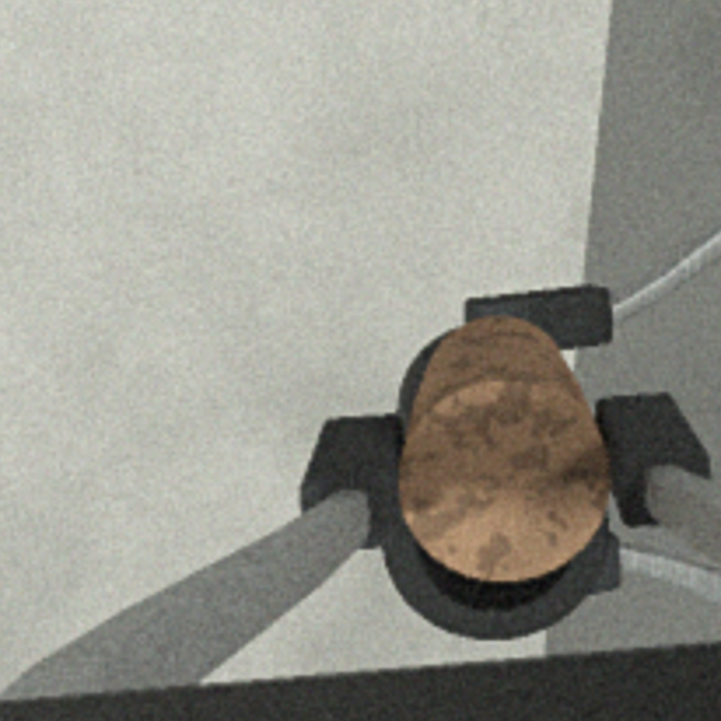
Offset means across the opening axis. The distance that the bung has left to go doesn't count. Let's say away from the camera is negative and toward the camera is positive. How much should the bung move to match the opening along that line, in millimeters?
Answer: -25.4 mm
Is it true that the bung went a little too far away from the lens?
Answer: No
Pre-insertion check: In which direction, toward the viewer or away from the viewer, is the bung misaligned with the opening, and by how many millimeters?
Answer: Toward the viewer, 25.4 mm
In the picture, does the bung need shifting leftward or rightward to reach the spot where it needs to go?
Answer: It needs shifting leftward.
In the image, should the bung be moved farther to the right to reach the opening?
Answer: No
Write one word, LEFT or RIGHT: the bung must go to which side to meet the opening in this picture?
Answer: LEFT
